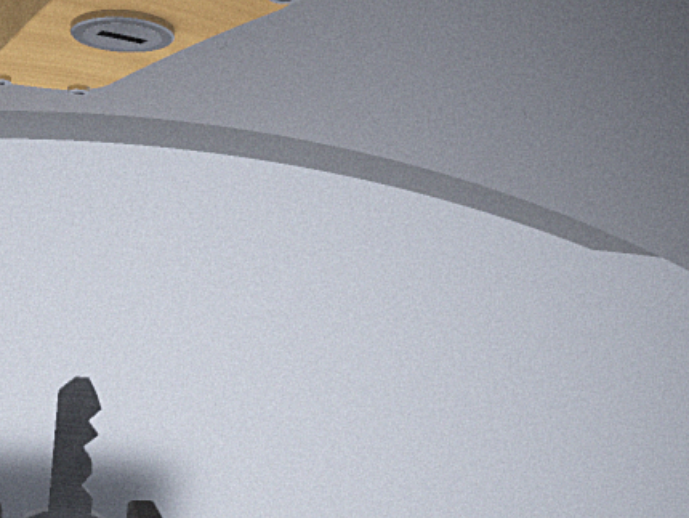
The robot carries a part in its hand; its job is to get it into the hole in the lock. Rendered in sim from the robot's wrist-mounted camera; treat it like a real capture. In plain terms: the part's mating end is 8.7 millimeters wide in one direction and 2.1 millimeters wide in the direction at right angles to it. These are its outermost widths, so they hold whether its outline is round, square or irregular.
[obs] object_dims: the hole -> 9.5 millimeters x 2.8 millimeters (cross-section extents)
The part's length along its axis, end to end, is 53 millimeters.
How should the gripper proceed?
Roll the part 21° clockwise, as seen from its tail end. Shift the part 3.9 mm to the right and 2.0 mm away from the viewer. Then push it straight in.
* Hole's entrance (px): (122, 37)
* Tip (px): (82, 377)
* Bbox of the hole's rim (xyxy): [95, 30, 148, 43]
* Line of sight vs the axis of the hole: 69°
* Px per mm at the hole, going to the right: 5.4
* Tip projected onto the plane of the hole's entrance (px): (101, 32)
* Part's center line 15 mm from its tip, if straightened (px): (77, 452)
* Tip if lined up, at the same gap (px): (102, 377)
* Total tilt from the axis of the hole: 2°
